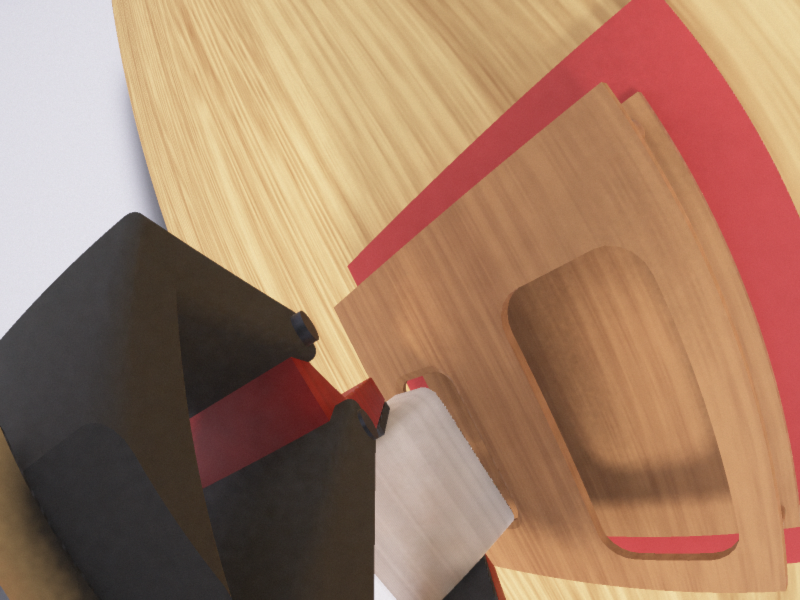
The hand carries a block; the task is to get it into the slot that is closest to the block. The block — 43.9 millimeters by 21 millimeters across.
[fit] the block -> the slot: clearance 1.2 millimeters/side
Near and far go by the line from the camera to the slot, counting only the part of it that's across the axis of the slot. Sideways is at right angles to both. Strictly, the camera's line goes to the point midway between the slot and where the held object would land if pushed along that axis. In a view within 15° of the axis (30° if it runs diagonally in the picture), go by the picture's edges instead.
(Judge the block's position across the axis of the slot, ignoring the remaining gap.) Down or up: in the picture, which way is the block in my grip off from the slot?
down
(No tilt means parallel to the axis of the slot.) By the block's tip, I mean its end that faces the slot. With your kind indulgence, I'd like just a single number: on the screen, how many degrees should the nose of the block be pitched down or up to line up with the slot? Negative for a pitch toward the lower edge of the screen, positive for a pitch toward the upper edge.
-5.5°
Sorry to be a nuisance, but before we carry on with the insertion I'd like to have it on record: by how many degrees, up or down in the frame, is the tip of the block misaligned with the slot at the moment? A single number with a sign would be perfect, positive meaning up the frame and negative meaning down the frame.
+5.5°
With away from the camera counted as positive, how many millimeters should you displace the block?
1.4 mm
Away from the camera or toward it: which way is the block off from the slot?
toward
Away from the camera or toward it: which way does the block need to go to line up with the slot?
away
